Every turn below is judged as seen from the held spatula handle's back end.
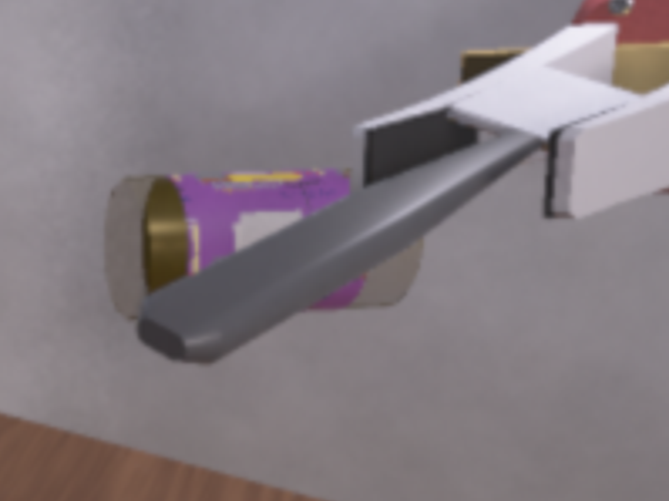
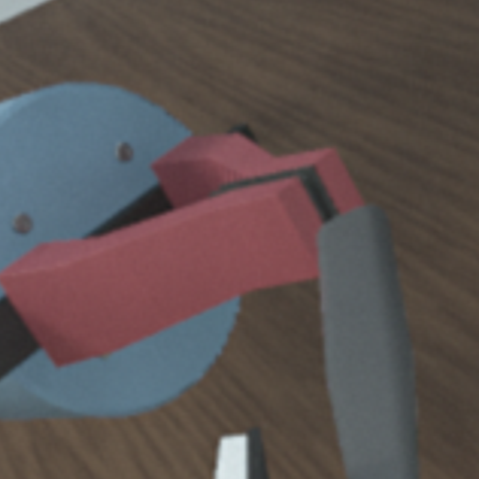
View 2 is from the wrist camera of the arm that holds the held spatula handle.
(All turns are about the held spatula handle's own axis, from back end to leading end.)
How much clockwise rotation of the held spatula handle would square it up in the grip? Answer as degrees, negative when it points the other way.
+19
